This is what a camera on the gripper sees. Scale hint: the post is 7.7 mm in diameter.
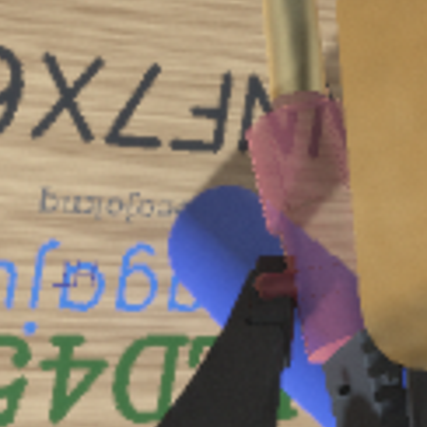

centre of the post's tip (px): (299, 100)
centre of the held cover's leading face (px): (298, 122)
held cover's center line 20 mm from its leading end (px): (334, 264)
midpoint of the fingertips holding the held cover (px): (345, 278)
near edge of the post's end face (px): (298, 91)
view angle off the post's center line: 70.5 degrees
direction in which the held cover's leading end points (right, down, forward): [-0.25, -0.82, 0.52]
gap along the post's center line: 3 mm
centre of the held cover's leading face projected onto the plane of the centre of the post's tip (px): (296, 104)
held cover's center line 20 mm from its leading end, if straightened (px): (313, 271)
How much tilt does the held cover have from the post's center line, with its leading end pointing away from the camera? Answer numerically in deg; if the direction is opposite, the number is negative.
4.5
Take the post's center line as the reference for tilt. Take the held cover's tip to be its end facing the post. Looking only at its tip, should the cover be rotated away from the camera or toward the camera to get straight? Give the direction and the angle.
Toward the camera, 4.5°
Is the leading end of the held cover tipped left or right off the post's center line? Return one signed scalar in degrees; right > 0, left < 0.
-8.0
